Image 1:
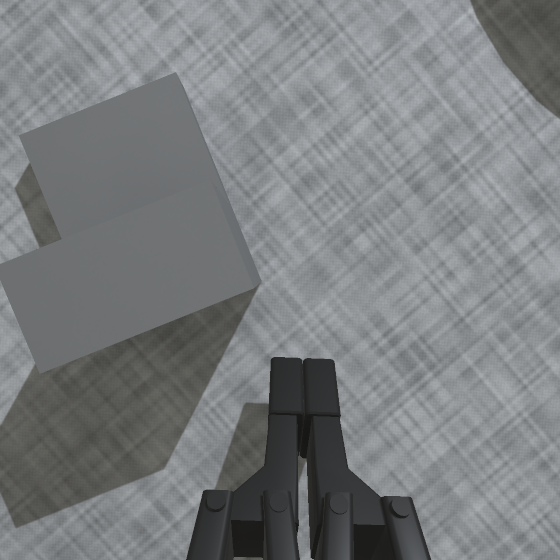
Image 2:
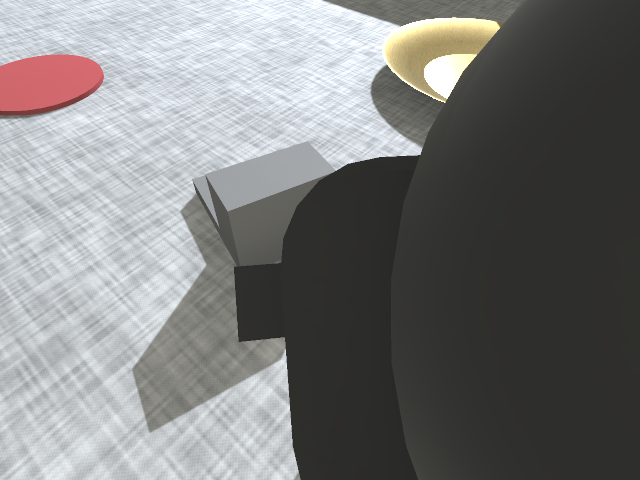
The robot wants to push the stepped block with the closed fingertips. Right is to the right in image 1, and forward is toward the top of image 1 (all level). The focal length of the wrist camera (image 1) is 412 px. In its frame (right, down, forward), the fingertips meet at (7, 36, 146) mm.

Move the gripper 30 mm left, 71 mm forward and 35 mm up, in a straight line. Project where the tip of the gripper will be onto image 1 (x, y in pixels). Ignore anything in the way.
(193, 152)

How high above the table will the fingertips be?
43 mm

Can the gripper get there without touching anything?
No.
